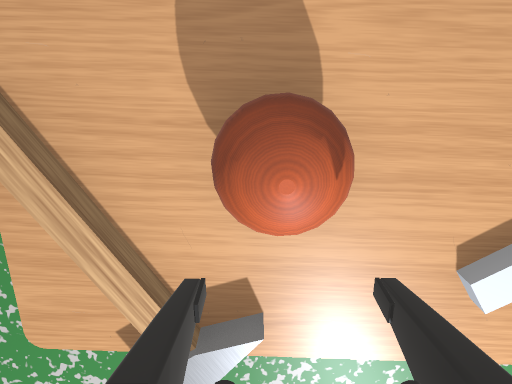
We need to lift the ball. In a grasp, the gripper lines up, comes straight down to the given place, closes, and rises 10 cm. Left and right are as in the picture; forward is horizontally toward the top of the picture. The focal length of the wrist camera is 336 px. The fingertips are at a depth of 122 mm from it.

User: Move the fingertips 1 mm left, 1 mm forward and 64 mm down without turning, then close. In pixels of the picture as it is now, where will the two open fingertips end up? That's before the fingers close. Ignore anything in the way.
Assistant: (222, 215) and (334, 214)

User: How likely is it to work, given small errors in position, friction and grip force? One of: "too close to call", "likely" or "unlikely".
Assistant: unlikely

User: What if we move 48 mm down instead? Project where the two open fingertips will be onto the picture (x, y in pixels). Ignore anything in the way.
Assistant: (220, 230) and (342, 229)

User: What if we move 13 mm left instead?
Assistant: (170, 286) and (337, 286)

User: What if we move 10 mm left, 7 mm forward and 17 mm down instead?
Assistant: (186, 246) and (337, 245)

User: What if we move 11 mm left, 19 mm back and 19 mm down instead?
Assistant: (190, 299) and (330, 299)
